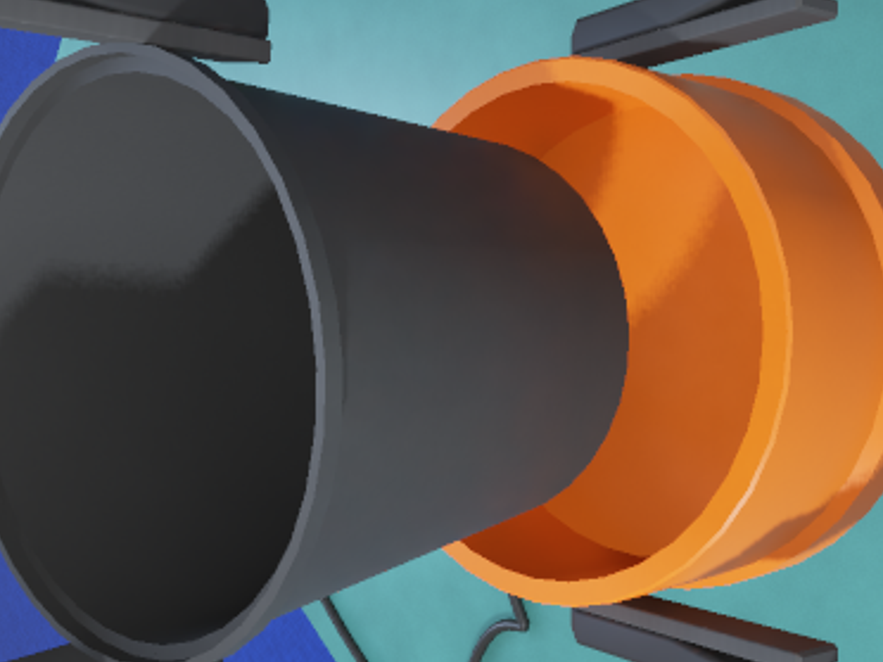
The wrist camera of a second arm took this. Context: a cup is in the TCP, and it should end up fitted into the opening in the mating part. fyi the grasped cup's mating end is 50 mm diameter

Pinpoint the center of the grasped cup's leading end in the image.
x=460, y=331

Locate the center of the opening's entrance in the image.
x=534, y=331

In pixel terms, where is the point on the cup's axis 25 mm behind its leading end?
x=327, y=342

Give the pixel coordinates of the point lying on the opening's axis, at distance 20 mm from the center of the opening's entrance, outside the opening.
x=422, y=331

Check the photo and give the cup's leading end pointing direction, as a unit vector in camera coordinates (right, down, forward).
[0.68, -0.05, 0.73]

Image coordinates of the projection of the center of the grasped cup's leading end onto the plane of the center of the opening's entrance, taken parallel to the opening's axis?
x=479, y=331

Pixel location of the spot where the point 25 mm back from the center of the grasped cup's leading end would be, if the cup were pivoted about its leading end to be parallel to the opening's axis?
x=312, y=331

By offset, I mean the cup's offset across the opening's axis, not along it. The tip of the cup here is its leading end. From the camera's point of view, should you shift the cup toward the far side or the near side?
The near side

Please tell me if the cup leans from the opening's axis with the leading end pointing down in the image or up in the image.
Up

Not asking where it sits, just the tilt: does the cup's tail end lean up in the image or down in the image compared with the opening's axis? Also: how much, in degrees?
3.0 deg down

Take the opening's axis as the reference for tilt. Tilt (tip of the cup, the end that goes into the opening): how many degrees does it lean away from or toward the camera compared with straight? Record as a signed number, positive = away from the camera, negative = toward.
5.9°

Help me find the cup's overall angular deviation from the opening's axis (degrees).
6.6
